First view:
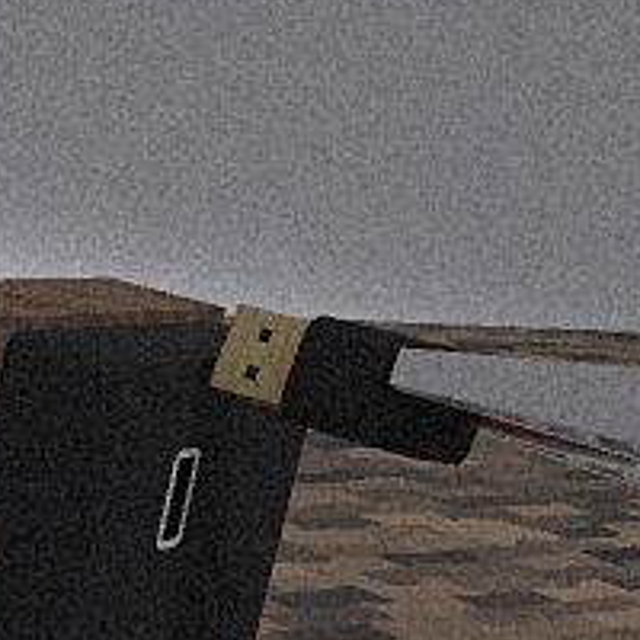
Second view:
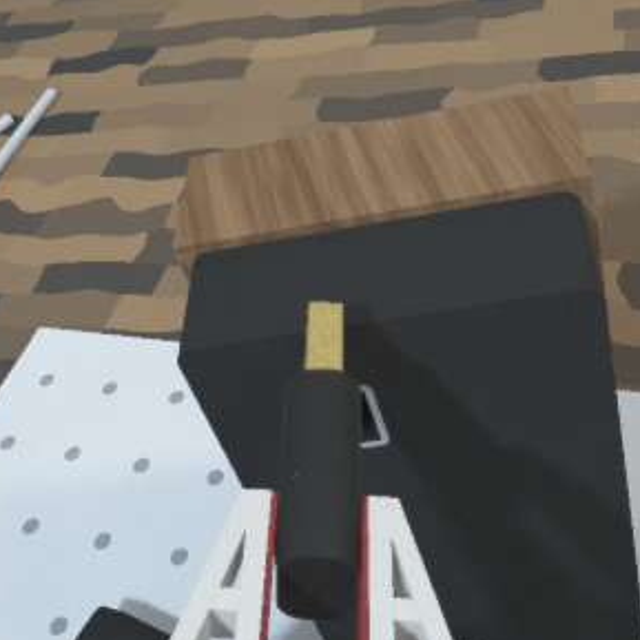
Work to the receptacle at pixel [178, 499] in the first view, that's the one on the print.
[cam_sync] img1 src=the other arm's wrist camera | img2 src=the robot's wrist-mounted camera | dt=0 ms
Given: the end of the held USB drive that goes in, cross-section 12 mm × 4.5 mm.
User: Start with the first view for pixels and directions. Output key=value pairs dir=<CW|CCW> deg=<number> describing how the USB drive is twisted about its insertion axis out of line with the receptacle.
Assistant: dir=CW deg=18
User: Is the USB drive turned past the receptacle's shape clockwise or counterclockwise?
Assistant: clockwise
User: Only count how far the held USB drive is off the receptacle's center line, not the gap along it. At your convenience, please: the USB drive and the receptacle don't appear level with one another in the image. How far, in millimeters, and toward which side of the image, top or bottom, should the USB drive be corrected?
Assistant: Toward the bottom, 21.8 mm
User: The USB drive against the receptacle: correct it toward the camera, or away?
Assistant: away
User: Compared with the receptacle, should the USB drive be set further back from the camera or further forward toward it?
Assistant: Further back
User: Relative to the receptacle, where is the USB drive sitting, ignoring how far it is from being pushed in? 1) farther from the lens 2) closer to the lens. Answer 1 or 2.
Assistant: 2
